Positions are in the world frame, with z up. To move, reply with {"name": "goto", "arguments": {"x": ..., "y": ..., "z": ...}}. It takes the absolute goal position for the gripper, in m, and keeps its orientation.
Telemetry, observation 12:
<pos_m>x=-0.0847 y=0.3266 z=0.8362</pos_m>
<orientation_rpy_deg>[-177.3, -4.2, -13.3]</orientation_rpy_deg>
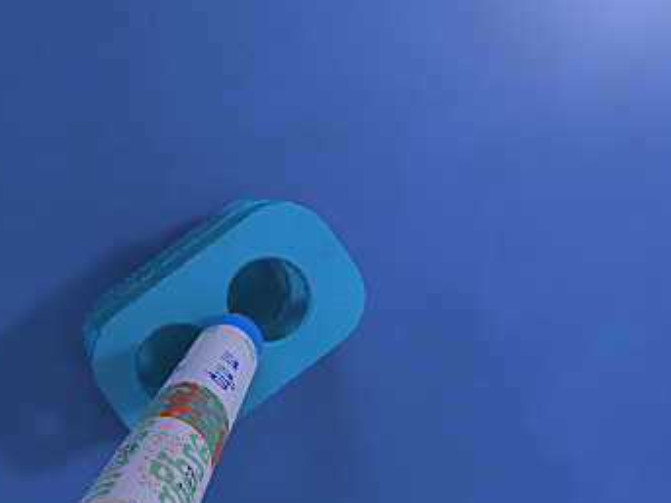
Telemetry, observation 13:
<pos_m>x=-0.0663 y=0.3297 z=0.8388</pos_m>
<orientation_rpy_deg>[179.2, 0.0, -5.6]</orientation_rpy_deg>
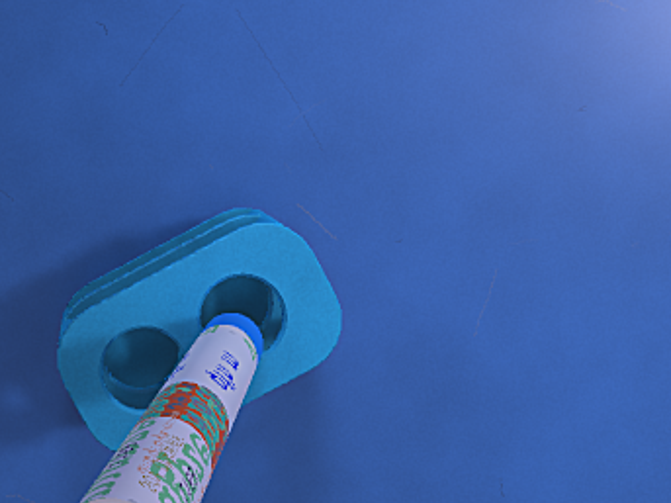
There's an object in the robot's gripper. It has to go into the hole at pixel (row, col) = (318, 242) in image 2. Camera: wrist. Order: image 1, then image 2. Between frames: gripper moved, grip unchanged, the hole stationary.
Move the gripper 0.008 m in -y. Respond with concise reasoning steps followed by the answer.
Now at x=-0.0663 y=0.3297 z=0.8388
Move by x=0.0000 y=-0.0080 z=0.0000
x: -0.0663 + 0.0000 = -0.0663
y: 0.3297 - 0.0080 = 0.3217
z: 0.8388 + 0.0000 = 0.8388
Answer: {"name": "goto", "arguments": {"x": -0.0663, "y": 0.3217, "z": 0.8388}}
